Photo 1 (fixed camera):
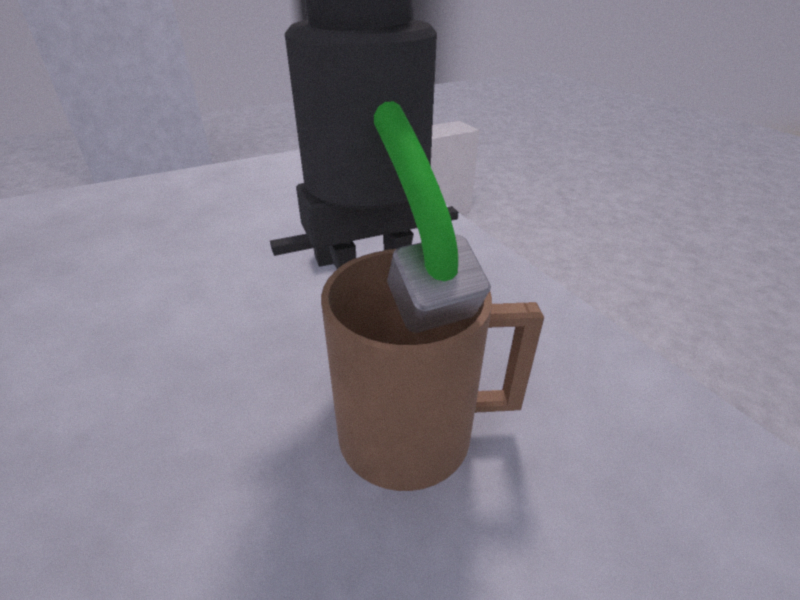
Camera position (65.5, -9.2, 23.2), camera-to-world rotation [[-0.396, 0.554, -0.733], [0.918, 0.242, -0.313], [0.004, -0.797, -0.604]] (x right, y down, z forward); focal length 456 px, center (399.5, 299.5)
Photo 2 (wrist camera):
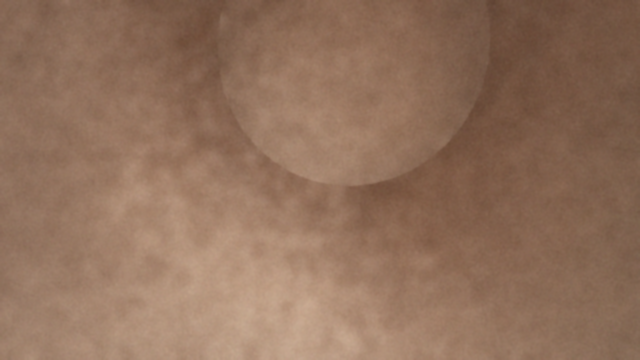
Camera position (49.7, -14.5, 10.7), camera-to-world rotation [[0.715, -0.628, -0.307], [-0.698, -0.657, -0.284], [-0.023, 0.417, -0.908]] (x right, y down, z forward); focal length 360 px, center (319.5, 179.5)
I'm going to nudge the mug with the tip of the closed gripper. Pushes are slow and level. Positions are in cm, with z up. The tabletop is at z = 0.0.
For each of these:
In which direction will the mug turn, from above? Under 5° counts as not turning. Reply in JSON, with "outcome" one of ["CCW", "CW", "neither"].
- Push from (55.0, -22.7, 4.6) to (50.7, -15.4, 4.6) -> {"outcome": "CCW"}
